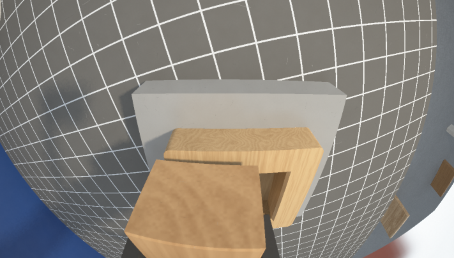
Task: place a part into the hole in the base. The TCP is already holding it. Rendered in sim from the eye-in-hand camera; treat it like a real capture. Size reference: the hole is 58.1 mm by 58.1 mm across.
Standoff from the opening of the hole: 4.8 mm
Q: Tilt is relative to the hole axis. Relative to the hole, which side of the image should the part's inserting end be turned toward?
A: Left
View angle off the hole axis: 54°
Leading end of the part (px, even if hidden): [207, 193]
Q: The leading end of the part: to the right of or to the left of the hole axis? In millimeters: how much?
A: Left, 21.8 mm
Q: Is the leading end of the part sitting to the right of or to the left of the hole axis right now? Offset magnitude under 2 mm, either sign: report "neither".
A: Left
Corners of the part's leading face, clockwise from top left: [158, 159], [256, 165], [246, 216], [173, 211]
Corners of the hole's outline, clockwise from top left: [196, 175], [287, 173], [271, 220], [202, 222]
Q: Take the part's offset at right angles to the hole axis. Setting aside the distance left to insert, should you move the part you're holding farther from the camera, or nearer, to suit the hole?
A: Farther
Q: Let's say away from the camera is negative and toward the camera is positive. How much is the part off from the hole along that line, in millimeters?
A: +17.9 mm
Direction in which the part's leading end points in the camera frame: [0.08, -0.45, 0.89]
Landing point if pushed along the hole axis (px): [208, 188]
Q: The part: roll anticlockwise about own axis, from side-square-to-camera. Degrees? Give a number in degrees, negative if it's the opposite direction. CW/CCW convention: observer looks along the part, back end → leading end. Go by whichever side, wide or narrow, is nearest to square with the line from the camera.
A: 7
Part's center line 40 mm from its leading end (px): [199, 250]
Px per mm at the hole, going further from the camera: 0.8
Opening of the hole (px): [240, 203]
